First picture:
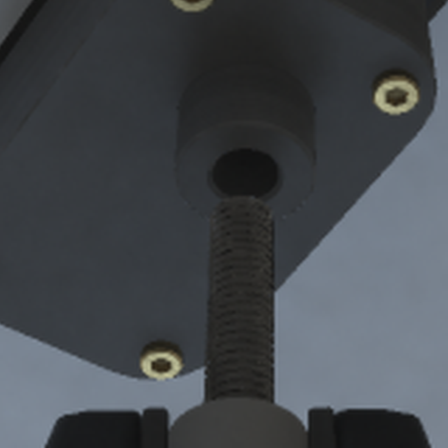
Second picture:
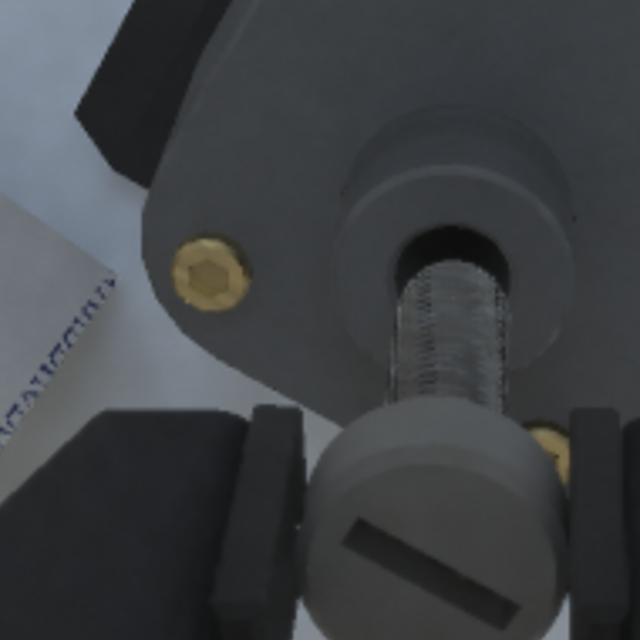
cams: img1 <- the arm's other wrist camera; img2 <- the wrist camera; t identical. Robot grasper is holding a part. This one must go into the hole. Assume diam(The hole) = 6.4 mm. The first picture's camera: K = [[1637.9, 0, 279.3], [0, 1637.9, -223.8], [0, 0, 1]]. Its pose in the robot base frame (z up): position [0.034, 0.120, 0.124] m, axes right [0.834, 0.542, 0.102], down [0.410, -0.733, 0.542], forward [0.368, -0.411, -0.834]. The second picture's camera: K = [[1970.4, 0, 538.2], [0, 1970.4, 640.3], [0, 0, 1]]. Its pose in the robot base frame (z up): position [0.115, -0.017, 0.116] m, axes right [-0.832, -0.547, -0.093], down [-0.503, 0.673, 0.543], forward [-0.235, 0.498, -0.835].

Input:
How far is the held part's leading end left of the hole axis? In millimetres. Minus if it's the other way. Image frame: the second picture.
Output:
-0.2
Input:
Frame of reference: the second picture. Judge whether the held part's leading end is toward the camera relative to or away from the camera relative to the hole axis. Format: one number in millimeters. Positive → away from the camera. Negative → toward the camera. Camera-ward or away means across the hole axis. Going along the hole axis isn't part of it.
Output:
-0.6
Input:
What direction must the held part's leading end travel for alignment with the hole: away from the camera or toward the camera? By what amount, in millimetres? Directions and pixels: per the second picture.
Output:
Away, 0.6 mm
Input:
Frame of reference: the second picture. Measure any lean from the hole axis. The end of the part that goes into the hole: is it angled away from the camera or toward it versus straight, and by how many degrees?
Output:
Away from the camera, 5°
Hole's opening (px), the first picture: (245, 177)
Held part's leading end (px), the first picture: (242, 216)
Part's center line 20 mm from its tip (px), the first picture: (238, 406)
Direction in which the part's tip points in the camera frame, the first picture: [0.00, -0.56, 0.83]
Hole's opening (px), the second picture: (452, 283)
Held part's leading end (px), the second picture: (453, 311)
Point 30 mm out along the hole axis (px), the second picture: (428, 598)
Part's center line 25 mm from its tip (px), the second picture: (434, 539)
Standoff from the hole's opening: 4.5 mm
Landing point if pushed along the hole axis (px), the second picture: (456, 273)
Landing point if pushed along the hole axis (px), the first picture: (242, 181)
